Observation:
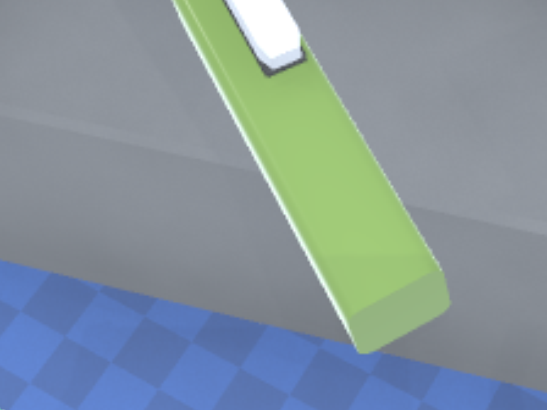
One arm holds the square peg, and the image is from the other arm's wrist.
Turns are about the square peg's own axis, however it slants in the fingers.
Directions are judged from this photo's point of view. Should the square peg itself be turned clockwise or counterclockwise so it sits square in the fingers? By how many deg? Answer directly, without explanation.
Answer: 7° clockwise
